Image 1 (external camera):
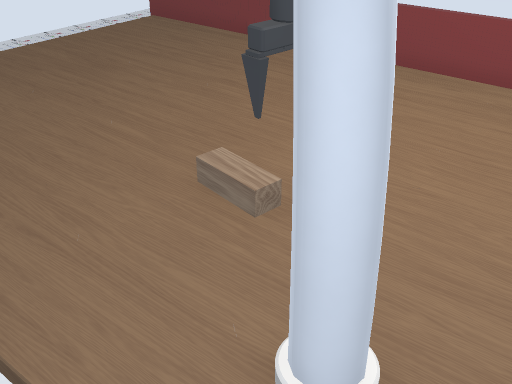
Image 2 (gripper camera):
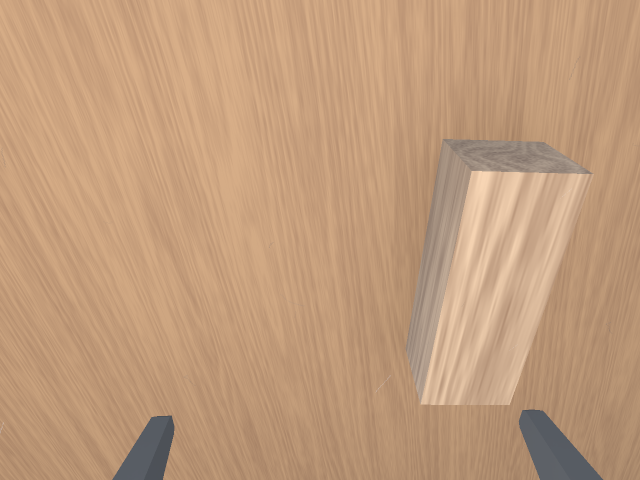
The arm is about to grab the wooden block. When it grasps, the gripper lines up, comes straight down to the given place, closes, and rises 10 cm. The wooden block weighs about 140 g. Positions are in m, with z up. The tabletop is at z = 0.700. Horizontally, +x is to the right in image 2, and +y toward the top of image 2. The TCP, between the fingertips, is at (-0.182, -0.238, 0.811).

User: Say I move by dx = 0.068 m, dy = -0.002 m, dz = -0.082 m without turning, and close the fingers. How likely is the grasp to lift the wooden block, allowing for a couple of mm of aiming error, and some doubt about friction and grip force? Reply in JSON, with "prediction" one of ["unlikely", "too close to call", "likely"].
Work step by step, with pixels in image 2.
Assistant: Open fingertips: (379, 262) and (594, 260)
Their height above the table: 0.030 m
Way in: clear.
The fingers overlap it by 0.010 m from their tips.
Width at the pads: 0.045 m
Once gripped, the pads press on it head-on.
Weight: about 140 g
Center of mass: (478, 281), 0.017 m horizontally from the middle of where it's gripped
The pads can hold that.
Answer: {"prediction": "likely"}

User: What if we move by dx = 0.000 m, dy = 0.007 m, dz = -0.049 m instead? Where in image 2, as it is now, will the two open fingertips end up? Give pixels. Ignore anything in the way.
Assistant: (206, 294) and (468, 291)

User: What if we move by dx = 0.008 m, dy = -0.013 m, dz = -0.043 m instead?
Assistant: (230, 345) and (485, 342)
